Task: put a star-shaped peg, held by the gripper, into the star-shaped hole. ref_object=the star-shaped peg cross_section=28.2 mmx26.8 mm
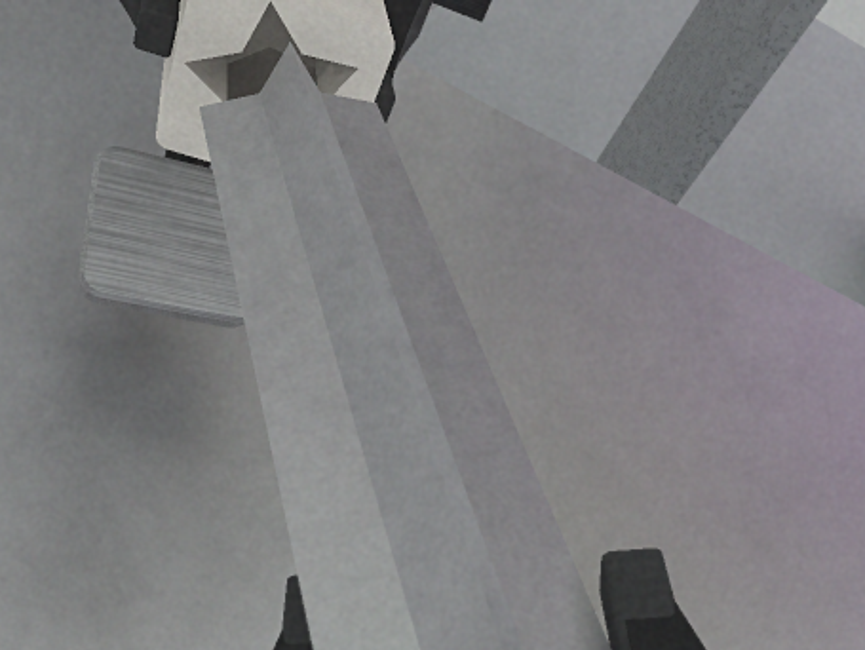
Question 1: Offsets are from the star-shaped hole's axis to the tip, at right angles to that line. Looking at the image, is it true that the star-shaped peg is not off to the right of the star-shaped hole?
No

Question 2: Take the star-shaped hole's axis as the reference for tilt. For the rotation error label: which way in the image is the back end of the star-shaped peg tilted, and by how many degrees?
Right, 7°

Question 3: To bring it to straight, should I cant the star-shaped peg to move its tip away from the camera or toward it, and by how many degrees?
Tip away from the camera, 3°
